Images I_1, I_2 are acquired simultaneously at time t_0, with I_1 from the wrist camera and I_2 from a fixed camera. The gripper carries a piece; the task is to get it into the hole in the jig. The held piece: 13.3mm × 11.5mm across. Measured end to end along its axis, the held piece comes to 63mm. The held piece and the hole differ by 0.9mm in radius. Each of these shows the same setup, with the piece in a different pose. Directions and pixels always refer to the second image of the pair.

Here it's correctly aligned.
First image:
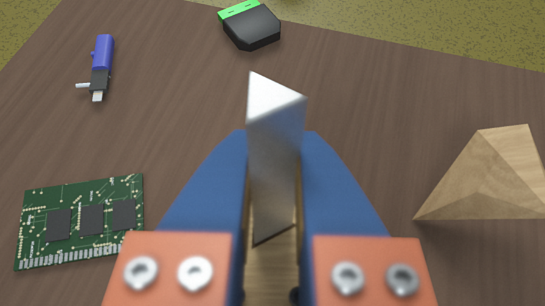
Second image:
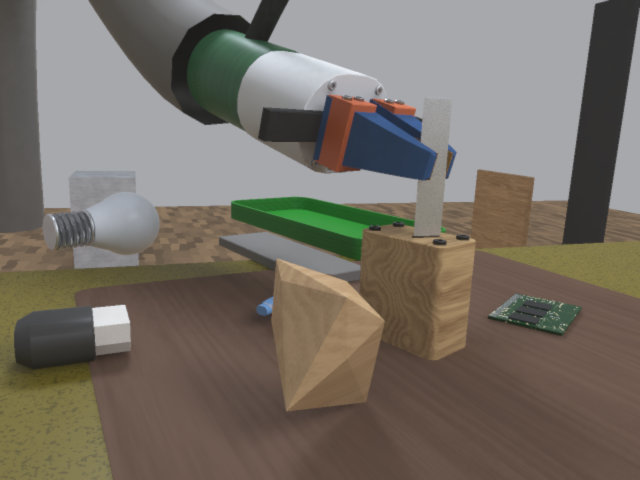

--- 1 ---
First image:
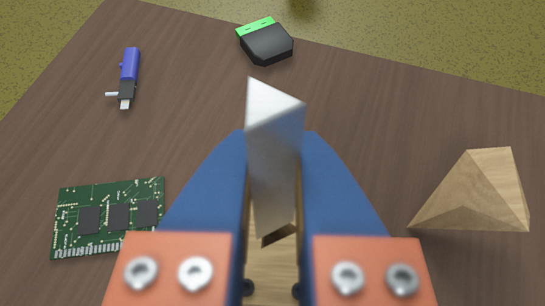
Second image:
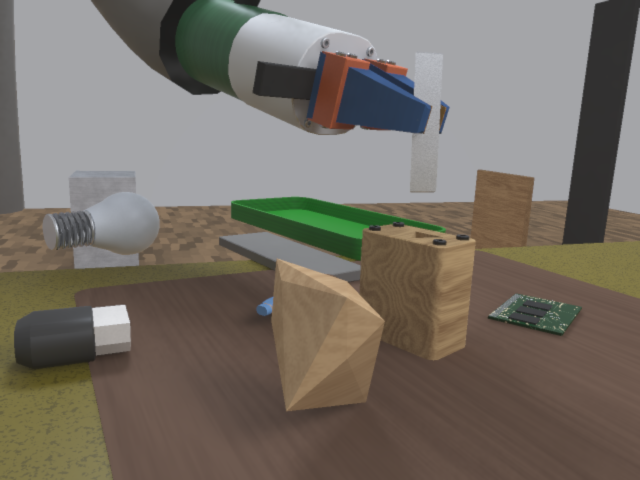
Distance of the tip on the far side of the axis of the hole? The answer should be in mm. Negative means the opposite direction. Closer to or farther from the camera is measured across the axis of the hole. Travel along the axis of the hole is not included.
+5.0

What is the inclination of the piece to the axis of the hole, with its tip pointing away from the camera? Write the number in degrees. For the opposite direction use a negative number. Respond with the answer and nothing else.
-2

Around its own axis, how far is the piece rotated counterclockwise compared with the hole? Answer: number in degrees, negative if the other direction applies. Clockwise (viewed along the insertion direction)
+2

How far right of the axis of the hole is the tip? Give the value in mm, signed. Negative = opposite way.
-3.5
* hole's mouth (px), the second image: (423, 235)
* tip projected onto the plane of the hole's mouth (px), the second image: (416, 233)
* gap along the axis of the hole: 19.8 mm

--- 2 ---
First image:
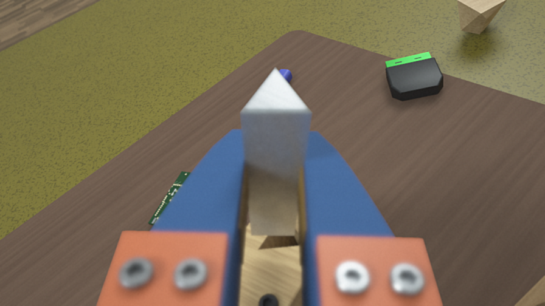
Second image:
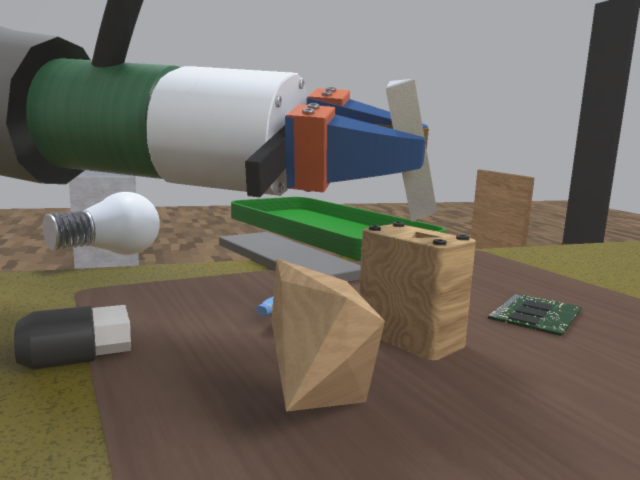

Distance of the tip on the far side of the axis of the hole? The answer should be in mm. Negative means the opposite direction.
+0.8

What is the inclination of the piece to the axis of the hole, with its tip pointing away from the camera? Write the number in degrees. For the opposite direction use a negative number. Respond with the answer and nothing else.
+16

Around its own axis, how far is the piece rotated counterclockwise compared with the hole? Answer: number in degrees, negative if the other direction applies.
+3

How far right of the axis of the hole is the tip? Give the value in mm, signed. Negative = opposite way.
-2.0
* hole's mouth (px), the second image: (423, 235)
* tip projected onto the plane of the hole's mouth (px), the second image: (419, 234)
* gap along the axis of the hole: 9.2 mm
